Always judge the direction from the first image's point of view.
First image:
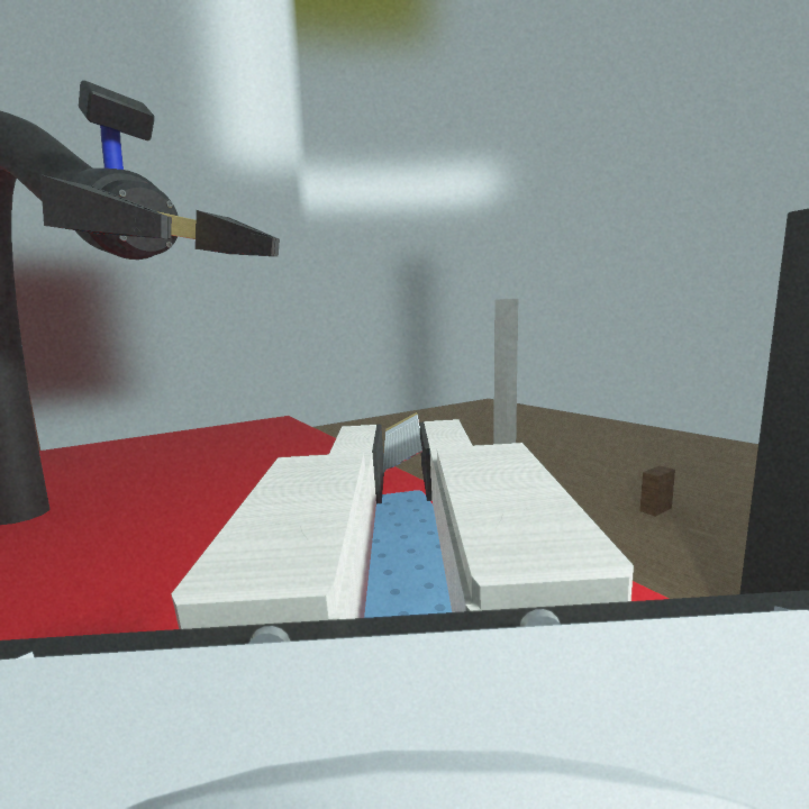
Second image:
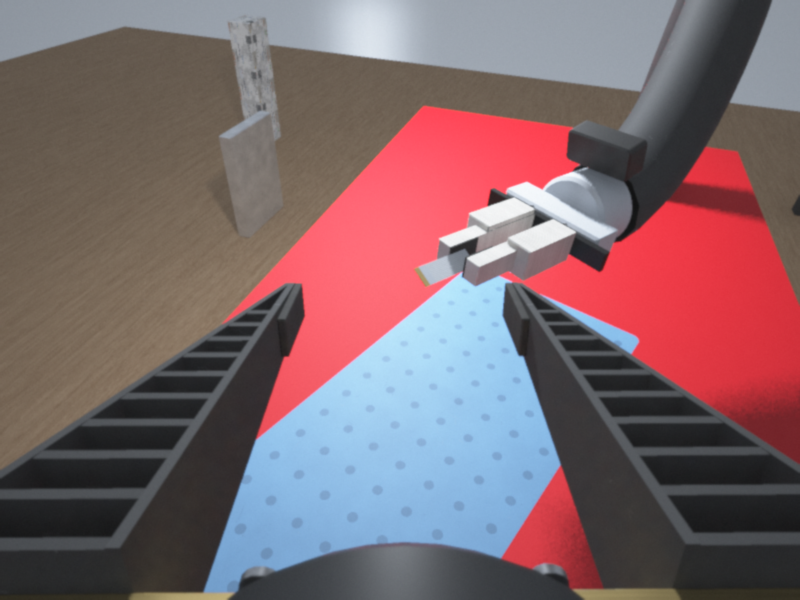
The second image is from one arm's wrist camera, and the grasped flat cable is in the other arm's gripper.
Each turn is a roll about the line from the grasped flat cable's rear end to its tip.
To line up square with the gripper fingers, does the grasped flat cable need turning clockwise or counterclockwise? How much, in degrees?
26° clockwise
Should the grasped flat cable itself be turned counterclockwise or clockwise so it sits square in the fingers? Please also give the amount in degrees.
26° clockwise
